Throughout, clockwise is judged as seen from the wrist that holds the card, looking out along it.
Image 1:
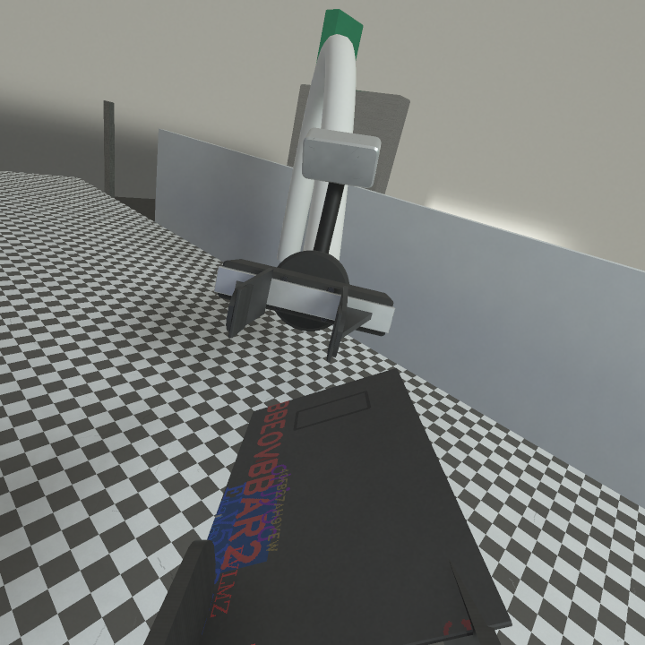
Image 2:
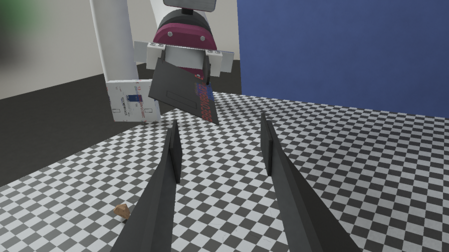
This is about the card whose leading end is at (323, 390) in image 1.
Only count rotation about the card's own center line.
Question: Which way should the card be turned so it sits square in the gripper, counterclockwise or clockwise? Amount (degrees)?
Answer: Clockwise, 19.2 deg
